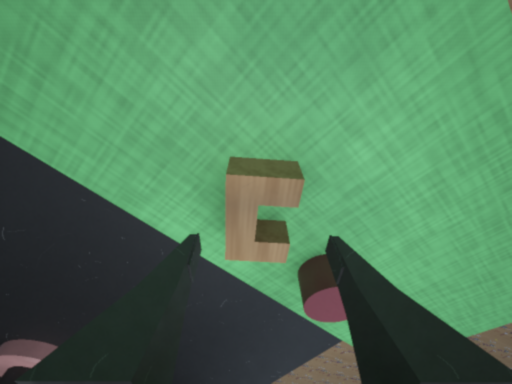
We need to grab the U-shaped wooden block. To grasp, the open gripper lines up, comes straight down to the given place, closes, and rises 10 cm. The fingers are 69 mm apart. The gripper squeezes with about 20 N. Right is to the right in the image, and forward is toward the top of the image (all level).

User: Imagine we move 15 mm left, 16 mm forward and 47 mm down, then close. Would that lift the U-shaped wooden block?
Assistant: No
